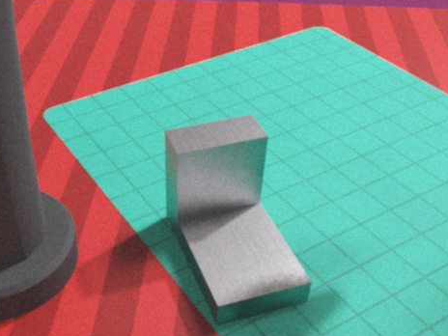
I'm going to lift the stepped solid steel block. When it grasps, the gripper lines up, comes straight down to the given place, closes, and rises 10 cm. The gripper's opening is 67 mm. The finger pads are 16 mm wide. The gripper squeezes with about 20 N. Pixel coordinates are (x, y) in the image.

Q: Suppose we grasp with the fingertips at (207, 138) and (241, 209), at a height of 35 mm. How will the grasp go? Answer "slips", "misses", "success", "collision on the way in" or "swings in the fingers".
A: success
